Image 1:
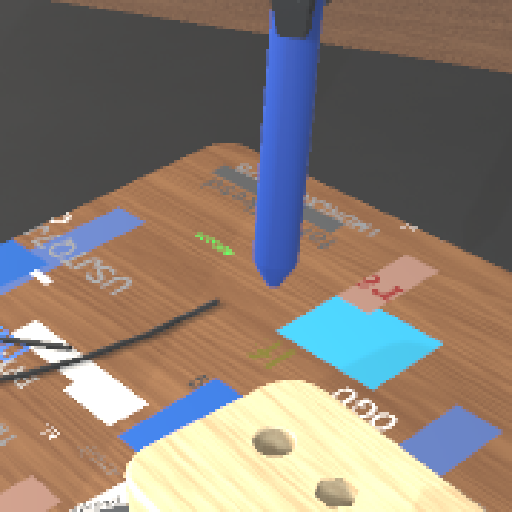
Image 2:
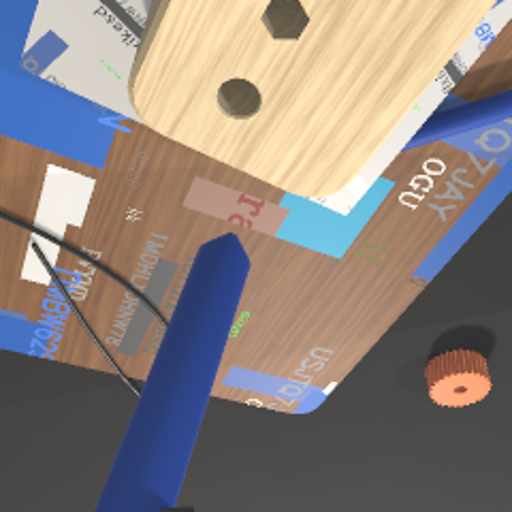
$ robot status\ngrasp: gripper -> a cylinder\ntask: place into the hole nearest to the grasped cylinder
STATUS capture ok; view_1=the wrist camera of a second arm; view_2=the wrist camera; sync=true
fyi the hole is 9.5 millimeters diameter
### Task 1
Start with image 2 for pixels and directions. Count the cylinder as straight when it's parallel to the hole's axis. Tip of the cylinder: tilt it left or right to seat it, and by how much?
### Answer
Left by 11°
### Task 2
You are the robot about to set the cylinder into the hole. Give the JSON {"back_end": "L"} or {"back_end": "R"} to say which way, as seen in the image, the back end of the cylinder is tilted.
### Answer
{"back_end": "L"}
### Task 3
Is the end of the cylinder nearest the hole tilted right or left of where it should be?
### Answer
right
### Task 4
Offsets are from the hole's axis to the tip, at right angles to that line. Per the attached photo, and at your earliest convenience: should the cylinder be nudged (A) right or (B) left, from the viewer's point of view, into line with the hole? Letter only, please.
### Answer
B
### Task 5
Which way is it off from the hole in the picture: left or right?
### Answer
Right
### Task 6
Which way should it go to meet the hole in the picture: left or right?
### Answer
Left
